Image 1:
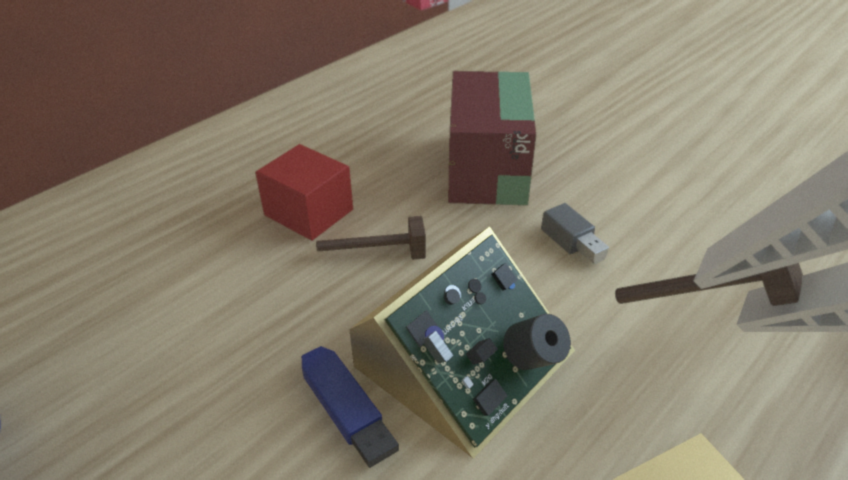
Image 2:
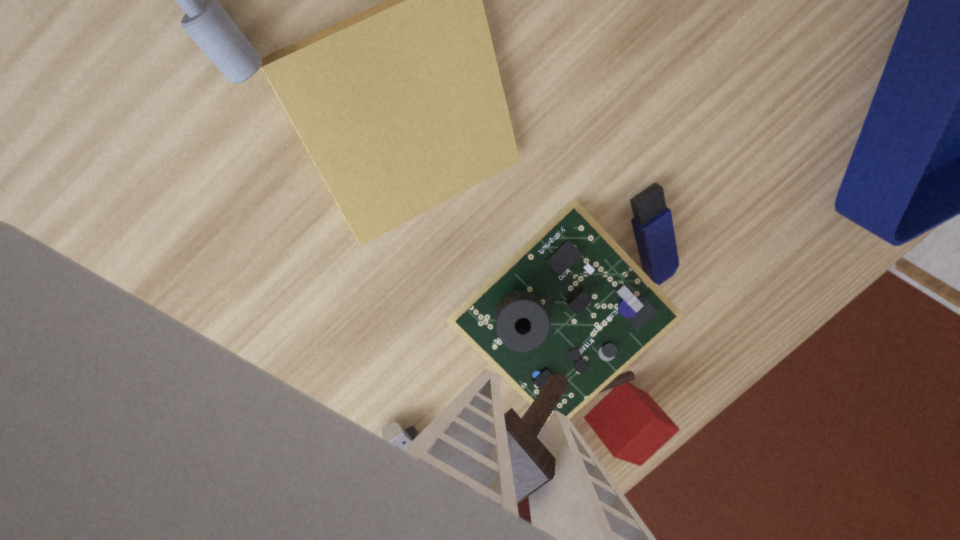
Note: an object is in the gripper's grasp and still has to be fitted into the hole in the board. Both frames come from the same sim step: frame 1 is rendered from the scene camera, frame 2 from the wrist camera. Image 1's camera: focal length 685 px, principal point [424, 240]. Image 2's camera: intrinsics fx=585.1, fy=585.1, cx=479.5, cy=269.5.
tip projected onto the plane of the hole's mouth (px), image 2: [542, 339]
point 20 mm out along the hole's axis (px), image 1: [590, 327]
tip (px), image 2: [559, 381]
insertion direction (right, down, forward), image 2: [0.00, -0.16, 0.99]
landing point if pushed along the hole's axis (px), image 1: [536, 322]
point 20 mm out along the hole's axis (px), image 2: [528, 343]
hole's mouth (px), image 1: [551, 338]
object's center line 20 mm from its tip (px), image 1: [683, 284]
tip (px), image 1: [618, 296]
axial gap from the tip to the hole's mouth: 40 mm
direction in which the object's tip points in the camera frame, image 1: [-0.75, 0.21, 0.62]
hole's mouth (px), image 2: [523, 326]

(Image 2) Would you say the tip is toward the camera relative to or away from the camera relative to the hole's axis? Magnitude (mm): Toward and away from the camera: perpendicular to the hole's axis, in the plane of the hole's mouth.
away, 7 mm

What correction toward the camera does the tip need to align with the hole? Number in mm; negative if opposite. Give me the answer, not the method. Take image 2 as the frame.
+7

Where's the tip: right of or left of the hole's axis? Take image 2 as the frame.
right
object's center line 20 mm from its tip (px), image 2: [539, 411]

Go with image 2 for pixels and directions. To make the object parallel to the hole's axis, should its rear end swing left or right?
right

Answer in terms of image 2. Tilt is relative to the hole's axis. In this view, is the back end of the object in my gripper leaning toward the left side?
Yes

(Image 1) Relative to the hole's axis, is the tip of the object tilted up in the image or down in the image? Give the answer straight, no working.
up
